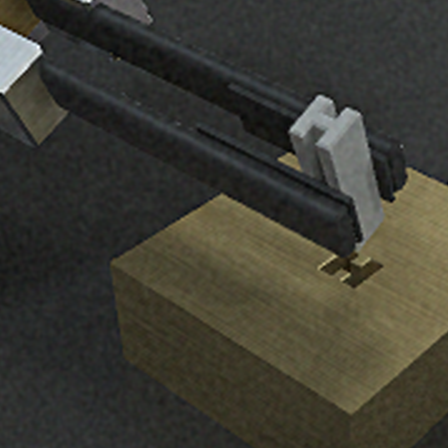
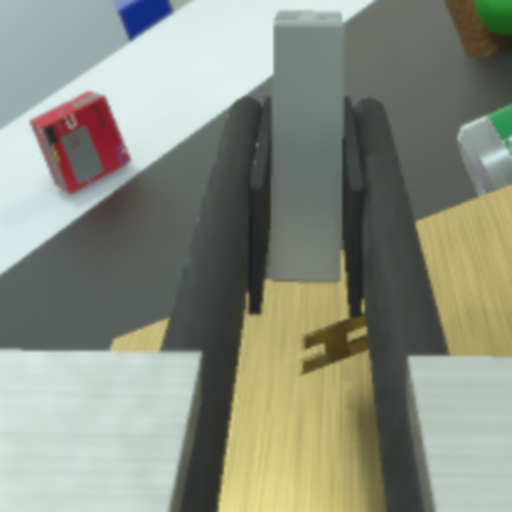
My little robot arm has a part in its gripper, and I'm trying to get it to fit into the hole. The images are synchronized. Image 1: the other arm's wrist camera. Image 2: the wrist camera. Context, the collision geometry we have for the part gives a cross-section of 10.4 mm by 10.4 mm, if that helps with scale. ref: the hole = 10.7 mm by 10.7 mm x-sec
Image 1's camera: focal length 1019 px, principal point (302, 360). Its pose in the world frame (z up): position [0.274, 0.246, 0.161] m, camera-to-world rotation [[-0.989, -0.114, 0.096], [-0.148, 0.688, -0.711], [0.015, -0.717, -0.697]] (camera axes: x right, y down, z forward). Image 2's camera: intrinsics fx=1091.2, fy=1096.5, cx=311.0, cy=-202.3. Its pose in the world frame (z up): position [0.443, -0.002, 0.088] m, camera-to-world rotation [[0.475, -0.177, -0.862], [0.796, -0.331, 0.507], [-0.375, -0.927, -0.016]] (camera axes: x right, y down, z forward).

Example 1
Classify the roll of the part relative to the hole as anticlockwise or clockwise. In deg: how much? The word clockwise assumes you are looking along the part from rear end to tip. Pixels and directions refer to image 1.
Anticlockwise, 2°
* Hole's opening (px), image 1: (351, 266)
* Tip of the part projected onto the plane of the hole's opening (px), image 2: (334, 342)
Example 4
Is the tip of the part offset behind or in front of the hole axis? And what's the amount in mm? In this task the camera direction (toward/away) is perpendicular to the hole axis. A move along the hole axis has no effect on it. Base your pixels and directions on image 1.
0.0 mm
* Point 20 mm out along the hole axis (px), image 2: (285, 219)
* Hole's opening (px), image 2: (334, 342)
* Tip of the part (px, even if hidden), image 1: (353, 226)
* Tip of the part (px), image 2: (305, 269)
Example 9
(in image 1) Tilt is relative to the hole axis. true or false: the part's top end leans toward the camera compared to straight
true
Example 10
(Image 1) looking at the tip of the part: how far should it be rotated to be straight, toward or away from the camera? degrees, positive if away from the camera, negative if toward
-20°
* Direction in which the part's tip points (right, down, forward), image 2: [-0.01, 1.00, -0.02]
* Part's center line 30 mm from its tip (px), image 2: (308, 68)
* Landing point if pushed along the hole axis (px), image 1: (351, 266)
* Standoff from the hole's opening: 11.8 mm
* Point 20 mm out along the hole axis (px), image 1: (355, 196)
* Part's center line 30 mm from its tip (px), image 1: (330, 145)
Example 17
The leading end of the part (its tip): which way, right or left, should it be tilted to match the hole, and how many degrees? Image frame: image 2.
Right, 23°
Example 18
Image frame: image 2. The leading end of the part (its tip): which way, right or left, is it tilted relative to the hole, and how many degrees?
Left, 23°
